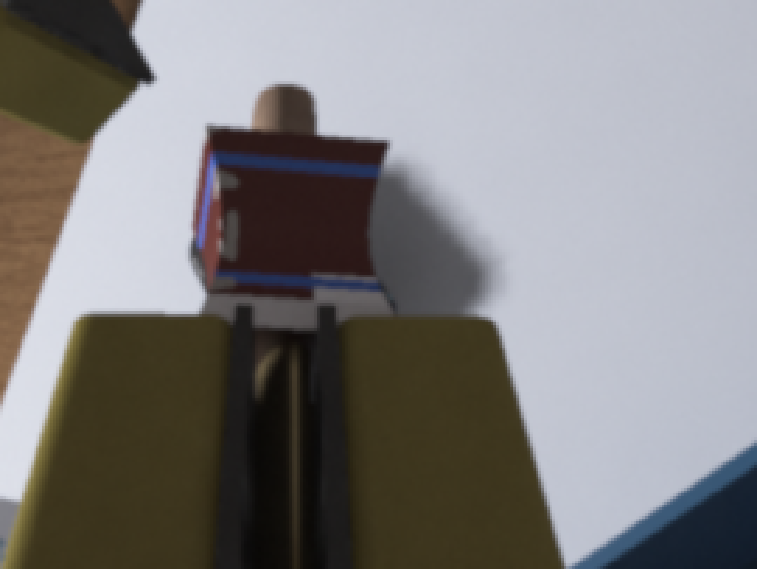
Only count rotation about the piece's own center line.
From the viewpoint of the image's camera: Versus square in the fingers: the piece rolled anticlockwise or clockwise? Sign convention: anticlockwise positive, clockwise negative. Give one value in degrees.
-9

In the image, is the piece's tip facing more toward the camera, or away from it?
Away
